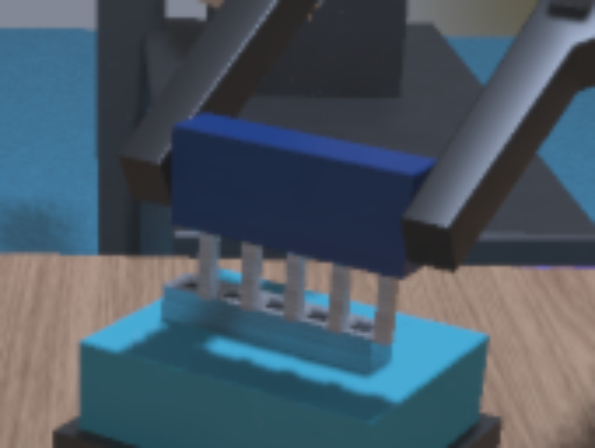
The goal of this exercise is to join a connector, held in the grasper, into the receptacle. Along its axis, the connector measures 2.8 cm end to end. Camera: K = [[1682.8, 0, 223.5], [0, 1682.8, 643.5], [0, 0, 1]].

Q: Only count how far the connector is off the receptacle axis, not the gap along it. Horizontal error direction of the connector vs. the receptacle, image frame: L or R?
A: R

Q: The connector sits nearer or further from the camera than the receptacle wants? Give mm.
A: Nearer, 11.7 mm.

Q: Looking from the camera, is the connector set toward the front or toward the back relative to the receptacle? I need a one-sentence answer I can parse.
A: It is set toward the front.
